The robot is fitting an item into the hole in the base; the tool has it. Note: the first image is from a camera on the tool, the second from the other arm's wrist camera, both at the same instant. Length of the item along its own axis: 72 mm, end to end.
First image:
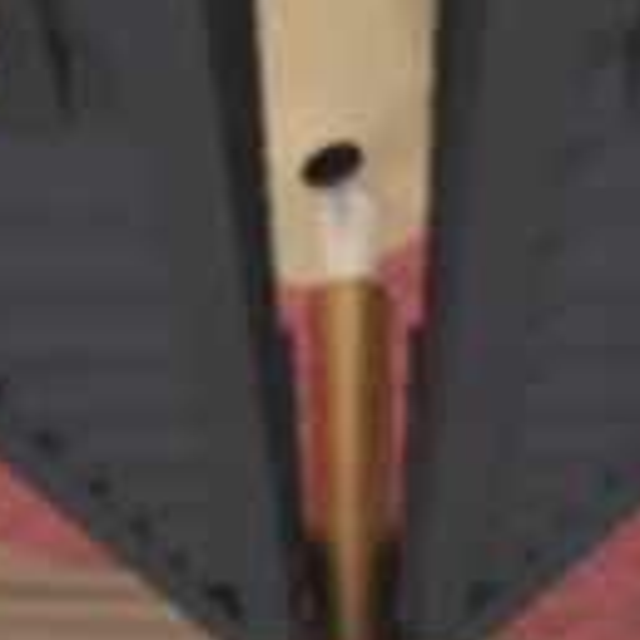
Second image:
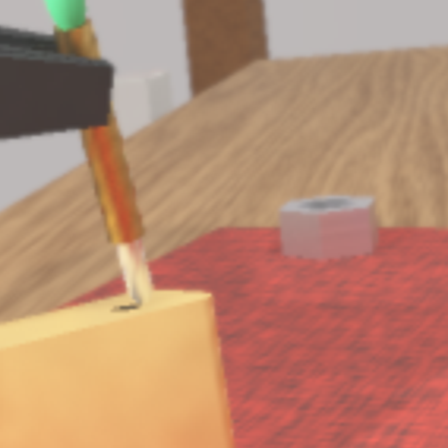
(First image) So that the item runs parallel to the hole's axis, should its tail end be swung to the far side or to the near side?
far side

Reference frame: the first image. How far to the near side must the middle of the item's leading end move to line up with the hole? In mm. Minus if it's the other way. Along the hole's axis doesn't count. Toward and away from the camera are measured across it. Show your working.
The first image: leading end at (348, 196), hole at (332, 165)
The second image: leading end at (143, 300), hole at (125, 308)
Let g be the gap along the axis, d the offset away from the first image's camera, and s the offset to the right in the first image
s ≈ 0.3 mm
In the first image it looks 3.2 mm out along the axis: 0.8 g + 0.6 d = 3.2
In the second image it looks 3.7 mm across the axis (right is positive): 0.88 d - 0.48 s = 3.7
Solving: g = 0.7 mm, d = 4.4 mm
Final answer: +4.4
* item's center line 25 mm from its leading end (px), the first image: (351, 388)
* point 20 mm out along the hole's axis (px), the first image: (406, 334)
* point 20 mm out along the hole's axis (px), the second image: (110, 207)
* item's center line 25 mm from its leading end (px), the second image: (114, 189)
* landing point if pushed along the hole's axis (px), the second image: (144, 303)
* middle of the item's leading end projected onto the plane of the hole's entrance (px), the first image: (346, 190)
